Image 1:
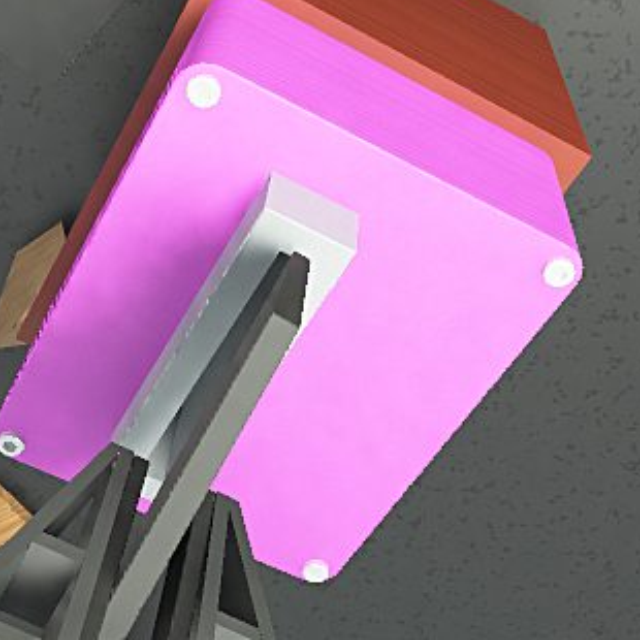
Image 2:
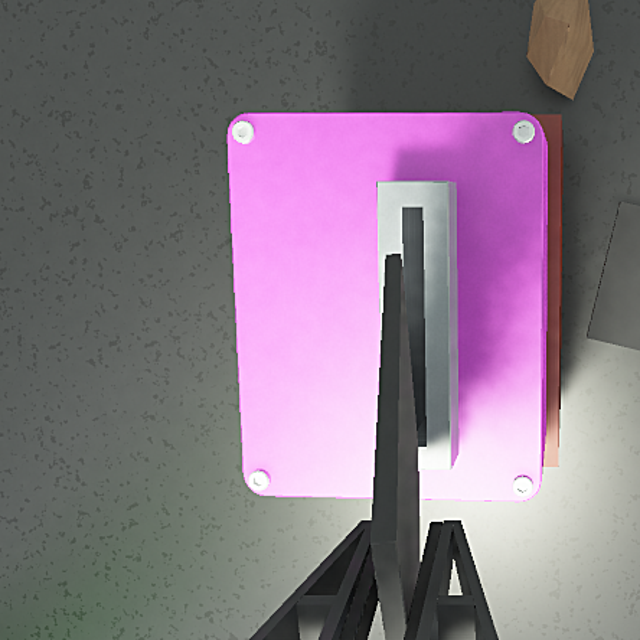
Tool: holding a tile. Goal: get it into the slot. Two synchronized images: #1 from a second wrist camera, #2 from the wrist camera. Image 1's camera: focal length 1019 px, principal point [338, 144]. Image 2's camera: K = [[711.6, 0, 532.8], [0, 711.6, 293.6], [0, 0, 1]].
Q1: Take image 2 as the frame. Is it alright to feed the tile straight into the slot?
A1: No. Swing the tile's rear end 11 deg left and 26 deg toward the top of the picture, pivoting on its leading end. Shift the tile 5.9 mm toward the top of the picture. Then guide it straight in.
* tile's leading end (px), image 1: [218, 404]
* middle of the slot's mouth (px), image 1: [217, 374]
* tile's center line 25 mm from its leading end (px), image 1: [201, 442]
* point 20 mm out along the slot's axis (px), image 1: [200, 448]
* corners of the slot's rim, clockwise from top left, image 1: [280, 250], [307, 263], [162, 482], [138, 472]
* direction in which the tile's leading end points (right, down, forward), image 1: [-0.01, 0.02, 1.00]
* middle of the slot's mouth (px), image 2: [414, 329]
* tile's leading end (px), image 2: [403, 362]
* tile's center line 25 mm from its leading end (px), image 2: [403, 434]
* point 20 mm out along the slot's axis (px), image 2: [396, 343]
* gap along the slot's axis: 14.4 mm
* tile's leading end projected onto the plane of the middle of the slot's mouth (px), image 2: [416, 350]
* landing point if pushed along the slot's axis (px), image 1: [229, 354]
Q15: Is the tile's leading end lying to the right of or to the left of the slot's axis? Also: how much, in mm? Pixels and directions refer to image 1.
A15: 1.4 mm right
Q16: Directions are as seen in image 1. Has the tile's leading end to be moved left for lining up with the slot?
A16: yes
